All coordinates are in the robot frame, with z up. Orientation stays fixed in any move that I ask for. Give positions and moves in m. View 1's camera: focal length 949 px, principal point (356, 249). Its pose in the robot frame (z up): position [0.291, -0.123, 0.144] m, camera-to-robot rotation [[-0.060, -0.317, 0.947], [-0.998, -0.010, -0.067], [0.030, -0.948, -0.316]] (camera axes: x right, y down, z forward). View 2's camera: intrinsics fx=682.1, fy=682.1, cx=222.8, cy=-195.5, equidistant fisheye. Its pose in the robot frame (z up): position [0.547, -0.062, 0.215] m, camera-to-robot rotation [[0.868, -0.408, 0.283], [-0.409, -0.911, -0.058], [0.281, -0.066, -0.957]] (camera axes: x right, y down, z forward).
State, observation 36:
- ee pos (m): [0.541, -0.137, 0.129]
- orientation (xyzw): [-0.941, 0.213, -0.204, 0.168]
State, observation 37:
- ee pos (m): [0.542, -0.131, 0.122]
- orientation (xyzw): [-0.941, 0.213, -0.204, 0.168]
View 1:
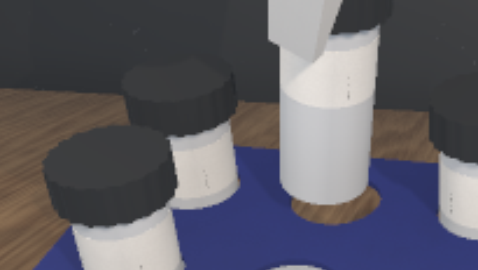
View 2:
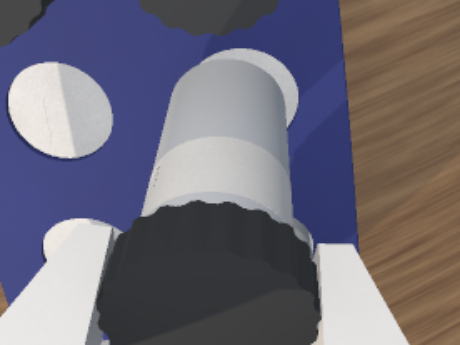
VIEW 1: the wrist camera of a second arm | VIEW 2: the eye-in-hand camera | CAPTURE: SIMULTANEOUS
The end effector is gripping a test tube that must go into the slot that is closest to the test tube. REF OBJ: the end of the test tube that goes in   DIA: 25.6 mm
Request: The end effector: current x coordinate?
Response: 0.542 m
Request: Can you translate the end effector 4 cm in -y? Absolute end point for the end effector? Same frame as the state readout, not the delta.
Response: [0.542, -0.171, 0.122]
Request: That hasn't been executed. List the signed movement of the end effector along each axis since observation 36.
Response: [0.001, 0.006, -0.007]
